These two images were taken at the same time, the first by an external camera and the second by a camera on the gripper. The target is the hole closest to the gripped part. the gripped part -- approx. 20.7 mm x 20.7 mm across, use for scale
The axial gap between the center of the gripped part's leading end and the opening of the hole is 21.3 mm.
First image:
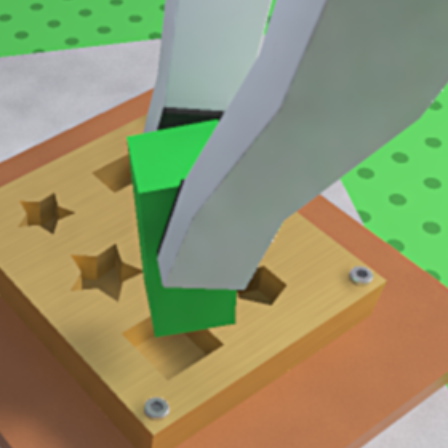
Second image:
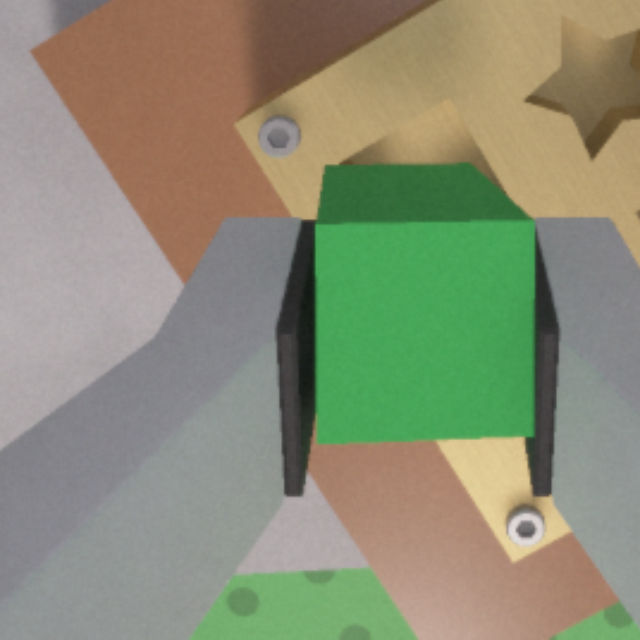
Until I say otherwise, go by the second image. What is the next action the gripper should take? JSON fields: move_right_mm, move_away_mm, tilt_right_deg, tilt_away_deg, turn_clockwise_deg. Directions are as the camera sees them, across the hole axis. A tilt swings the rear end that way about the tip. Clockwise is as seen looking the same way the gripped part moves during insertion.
{"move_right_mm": 4.2, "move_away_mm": -1.8, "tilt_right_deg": -4, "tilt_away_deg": 7, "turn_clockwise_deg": -31}
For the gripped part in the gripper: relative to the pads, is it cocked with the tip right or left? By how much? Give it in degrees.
4.4° left
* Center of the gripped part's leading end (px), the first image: (188, 302)
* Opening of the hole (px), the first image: (172, 339)
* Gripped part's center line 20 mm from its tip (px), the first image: (184, 245)
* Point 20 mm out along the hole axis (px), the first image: (178, 293)
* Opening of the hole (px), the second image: (426, 185)
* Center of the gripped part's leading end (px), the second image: (398, 236)
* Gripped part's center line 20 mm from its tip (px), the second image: (407, 268)
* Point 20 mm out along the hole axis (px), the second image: (428, 222)
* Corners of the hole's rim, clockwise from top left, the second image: (338, 163), (449, 98), (514, 206), (404, 269)
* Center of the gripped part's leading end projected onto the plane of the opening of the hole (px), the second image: (400, 195)
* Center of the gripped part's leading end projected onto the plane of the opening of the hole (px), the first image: (180, 350)
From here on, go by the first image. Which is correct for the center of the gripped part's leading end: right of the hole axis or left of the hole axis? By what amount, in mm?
2.8 mm right
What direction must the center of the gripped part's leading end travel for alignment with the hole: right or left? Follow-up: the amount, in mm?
2.8 mm left
